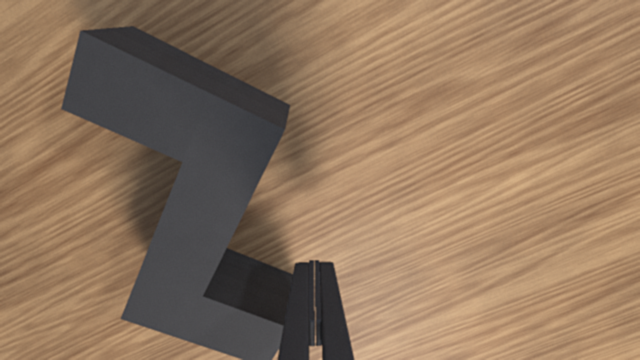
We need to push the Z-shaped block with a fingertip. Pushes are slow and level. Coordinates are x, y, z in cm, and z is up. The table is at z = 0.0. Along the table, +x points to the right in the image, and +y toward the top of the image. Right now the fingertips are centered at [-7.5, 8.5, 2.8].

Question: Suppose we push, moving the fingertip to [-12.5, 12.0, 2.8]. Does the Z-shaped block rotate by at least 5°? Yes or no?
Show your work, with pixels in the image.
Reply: The push goes from [314, 271] to [173, 192].
In the image, it goes mostly left.
The center of mass is at [205, 211]. Projected to the push's height, it's at [198, 226].
The push's line passes above the center of mass.
Pushing left, above the center of mass, turns it counterclockwise.
Answer: Yes

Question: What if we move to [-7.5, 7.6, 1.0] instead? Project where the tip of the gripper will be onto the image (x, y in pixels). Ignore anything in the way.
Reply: [314, 262]
